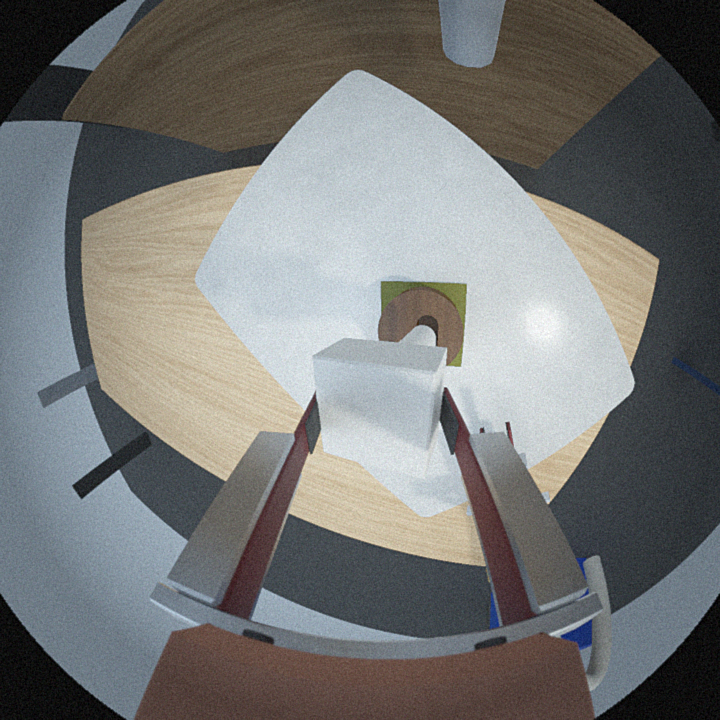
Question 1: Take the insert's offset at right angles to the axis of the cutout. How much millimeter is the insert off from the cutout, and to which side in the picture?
1.6 mm to the left

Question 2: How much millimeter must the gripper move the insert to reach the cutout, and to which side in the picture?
1.6 mm to the right

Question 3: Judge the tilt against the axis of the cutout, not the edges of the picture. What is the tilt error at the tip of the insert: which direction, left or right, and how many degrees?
Right, 8°

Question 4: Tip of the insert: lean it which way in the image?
Left

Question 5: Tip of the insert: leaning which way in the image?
Right
